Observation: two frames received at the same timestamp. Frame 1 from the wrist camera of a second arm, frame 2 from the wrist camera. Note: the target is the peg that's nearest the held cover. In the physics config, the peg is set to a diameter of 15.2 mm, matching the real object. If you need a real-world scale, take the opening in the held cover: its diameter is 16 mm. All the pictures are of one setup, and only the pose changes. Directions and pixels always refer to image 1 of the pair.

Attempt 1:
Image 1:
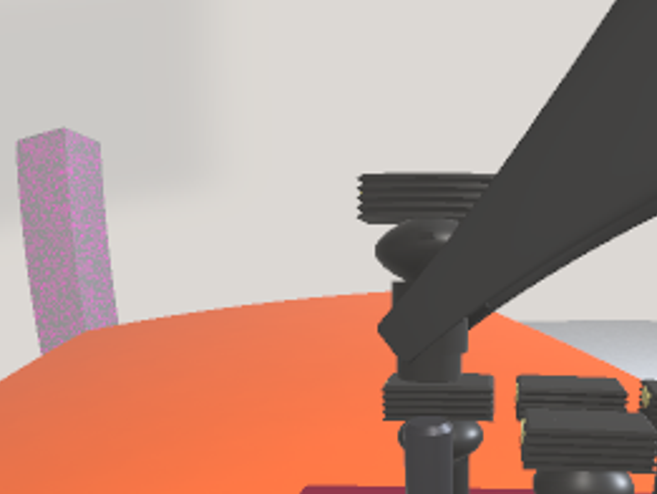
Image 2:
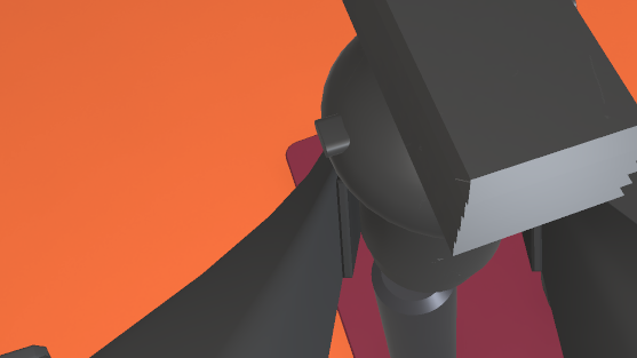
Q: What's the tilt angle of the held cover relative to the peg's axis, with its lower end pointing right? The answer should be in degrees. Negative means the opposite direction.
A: -2.7
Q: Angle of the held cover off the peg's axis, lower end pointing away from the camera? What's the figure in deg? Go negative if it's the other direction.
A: -6.1
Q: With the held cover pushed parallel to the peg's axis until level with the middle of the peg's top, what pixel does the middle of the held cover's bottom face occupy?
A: (429, 418)

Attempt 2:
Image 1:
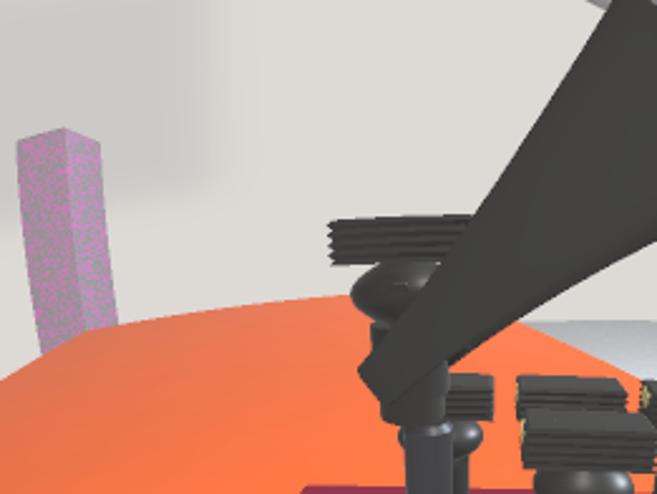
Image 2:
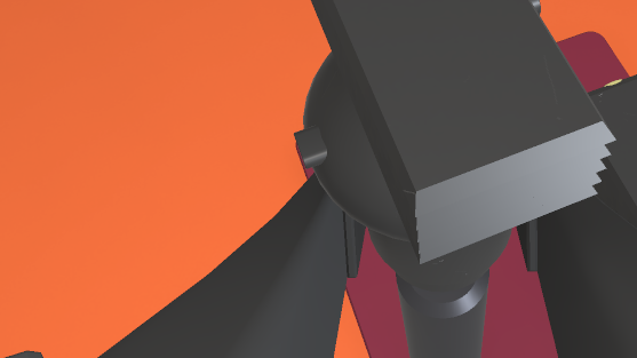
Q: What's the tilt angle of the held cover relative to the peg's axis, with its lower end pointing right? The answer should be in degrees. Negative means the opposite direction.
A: 0.0
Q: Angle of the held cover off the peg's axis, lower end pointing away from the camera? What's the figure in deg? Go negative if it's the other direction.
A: 0.0
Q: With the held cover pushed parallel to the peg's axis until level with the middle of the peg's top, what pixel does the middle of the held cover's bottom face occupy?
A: (412, 419)

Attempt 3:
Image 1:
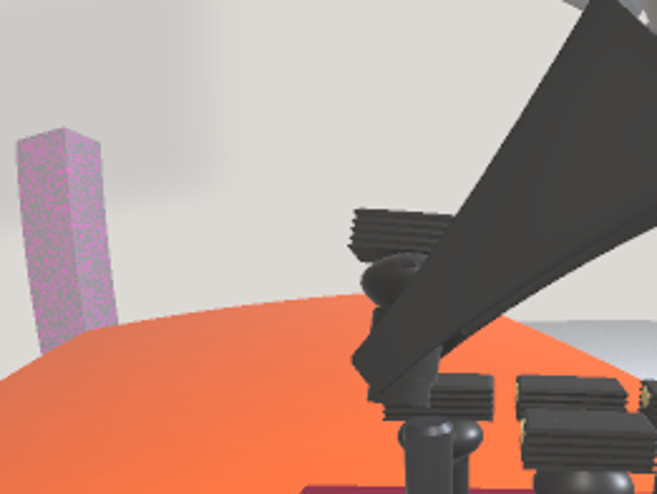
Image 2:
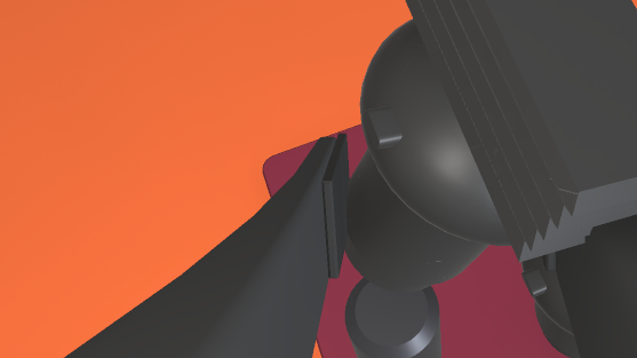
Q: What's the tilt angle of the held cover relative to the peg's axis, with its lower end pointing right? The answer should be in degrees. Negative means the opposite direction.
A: -9.3
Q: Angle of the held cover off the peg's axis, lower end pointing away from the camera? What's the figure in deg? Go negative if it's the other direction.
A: -18.5
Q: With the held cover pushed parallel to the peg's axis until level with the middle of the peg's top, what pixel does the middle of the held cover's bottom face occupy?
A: (397, 415)
